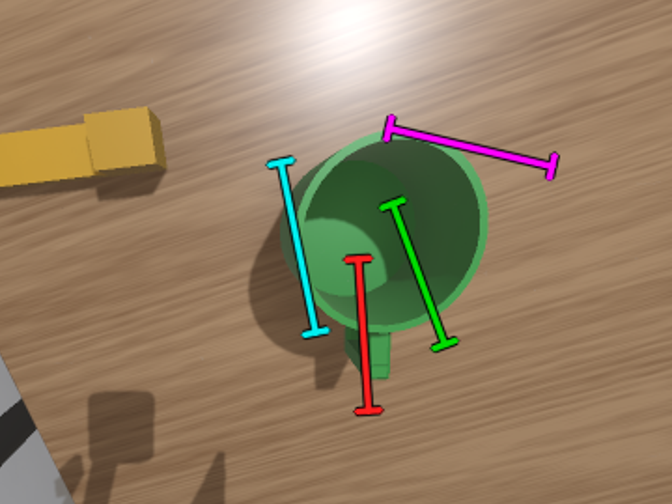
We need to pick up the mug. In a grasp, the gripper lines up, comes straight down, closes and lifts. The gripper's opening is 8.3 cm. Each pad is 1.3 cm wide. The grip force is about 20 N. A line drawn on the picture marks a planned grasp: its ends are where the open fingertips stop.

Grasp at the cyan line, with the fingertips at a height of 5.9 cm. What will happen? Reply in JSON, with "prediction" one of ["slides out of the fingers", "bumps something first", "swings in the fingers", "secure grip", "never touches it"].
{"prediction": "slides out of the fingers"}
